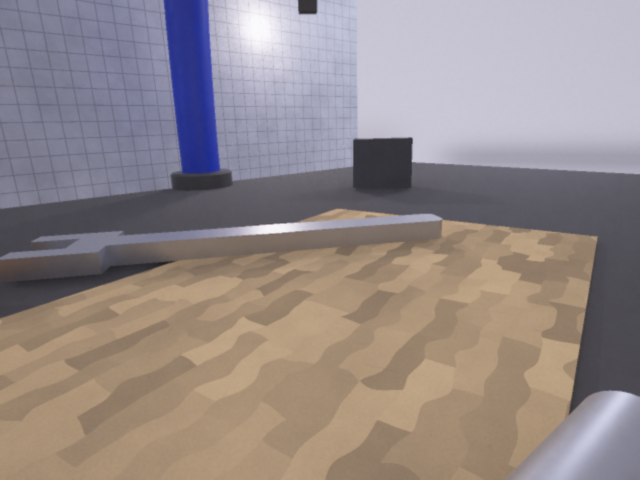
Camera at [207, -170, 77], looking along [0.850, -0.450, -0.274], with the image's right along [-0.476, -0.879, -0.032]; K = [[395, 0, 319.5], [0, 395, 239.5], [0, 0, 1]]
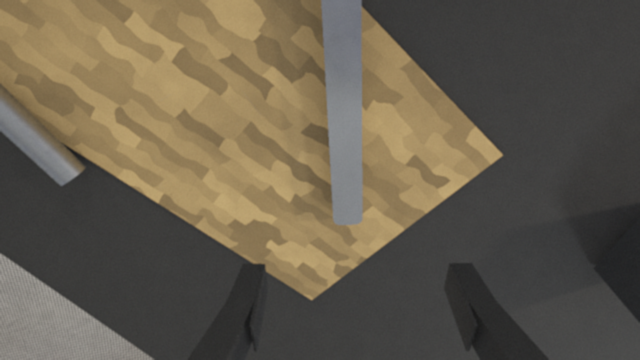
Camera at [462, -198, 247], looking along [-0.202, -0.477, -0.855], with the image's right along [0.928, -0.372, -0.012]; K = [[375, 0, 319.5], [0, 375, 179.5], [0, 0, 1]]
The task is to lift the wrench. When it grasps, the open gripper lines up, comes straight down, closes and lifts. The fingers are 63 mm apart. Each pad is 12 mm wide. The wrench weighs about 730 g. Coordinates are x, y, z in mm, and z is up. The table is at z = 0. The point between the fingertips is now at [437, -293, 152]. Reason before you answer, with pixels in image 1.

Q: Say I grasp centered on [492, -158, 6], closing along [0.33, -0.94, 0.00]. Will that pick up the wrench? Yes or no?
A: Open fingertips: [41, 262] and [146, 238]
Their height above the table: 6 mm
Way in: a finger hits the wrench at [37, 250].
Answer: No
